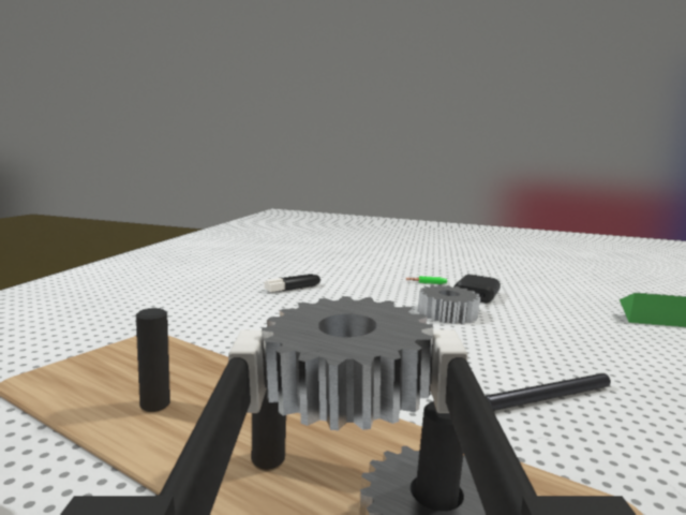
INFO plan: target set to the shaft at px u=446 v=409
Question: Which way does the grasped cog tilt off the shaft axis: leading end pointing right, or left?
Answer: Right
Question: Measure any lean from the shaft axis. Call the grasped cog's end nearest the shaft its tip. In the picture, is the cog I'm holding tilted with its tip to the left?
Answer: No
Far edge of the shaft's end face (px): (445, 400)
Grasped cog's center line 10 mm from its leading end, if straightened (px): (349, 349)
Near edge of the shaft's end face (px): (447, 419)
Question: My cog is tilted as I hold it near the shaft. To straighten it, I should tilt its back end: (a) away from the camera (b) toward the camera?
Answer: a
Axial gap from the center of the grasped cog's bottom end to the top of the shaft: 8.4 mm
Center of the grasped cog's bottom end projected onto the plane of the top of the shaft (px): (346, 405)
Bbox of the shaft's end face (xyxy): [427, 399, 464, 419]
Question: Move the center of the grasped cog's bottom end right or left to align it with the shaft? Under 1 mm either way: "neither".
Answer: Right
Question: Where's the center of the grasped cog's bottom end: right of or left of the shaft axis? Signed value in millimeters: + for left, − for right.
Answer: 30.5
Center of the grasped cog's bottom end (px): (348, 380)
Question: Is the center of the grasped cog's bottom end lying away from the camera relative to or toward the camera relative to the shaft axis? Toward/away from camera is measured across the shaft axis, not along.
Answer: Toward
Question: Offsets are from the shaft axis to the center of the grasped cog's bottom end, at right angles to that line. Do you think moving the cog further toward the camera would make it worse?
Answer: Yes
